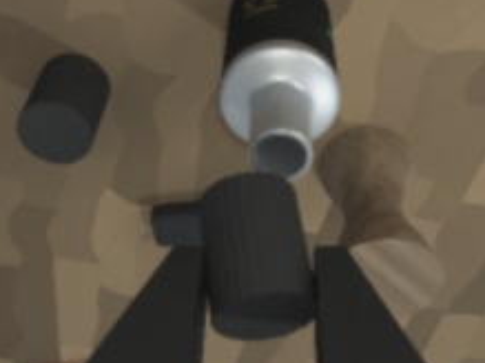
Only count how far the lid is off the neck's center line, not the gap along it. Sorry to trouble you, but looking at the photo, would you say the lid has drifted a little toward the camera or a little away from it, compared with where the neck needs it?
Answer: away
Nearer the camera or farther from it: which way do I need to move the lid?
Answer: Nearer the camera.
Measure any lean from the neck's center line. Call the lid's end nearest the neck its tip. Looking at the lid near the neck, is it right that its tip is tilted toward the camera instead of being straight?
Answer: Yes
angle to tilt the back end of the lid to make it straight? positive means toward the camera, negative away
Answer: +15°
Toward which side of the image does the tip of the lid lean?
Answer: Left
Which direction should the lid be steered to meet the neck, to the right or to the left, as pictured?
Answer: It should be steered to the right.
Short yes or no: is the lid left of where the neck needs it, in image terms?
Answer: Yes
